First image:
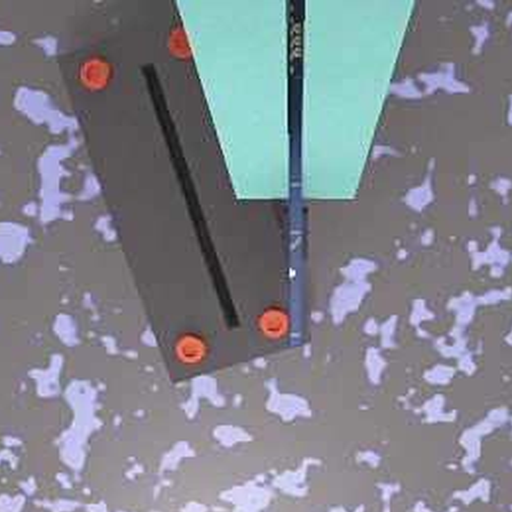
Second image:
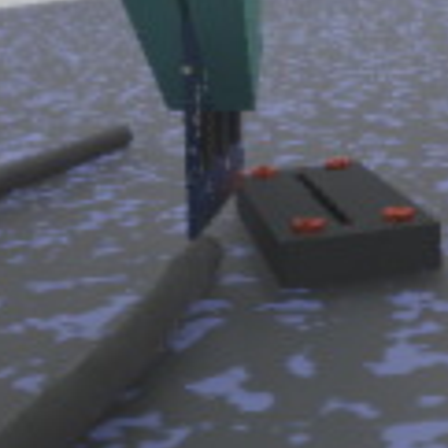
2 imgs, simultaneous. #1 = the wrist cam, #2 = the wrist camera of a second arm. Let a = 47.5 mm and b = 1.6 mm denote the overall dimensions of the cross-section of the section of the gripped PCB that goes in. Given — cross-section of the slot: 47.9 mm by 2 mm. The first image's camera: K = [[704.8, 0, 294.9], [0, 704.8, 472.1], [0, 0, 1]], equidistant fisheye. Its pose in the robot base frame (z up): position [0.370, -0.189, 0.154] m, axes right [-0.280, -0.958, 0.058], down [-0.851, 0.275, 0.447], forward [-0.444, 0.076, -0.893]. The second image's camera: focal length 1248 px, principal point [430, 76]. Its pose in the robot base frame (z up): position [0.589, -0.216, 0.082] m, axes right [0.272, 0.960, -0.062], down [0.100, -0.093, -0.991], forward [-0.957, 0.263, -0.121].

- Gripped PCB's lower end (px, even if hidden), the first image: [295, 148]
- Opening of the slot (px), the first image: [190, 196]
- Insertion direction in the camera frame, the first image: [-0.06, -0.45, 0.89]
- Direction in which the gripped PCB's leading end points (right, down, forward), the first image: [0.00, -0.46, 0.89]
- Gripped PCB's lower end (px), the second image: [218, 208]
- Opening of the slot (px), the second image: [320, 196]
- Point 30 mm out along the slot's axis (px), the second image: [308, 34]
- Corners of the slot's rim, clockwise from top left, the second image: [293, 174], [303, 173], [353, 223], [341, 224]
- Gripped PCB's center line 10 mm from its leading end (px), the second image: [217, 153]
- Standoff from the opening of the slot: 0.1 cm
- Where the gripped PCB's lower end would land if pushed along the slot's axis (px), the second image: [219, 211]
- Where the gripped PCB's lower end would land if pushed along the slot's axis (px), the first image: [295, 148]
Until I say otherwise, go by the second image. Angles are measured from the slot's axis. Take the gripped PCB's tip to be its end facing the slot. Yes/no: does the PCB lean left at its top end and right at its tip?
no
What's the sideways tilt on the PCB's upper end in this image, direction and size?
Right, 3°
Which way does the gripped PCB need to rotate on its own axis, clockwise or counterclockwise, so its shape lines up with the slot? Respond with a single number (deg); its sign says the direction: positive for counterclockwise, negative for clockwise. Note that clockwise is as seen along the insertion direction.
16
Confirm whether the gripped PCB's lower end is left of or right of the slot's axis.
Left
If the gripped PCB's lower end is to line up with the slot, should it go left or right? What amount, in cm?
1.8 cm right
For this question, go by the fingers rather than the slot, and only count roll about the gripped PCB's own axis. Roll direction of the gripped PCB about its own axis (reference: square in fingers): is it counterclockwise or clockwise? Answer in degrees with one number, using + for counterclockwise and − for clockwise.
0
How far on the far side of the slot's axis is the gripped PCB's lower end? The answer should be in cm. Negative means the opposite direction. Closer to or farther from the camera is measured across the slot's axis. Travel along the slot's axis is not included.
-0.5
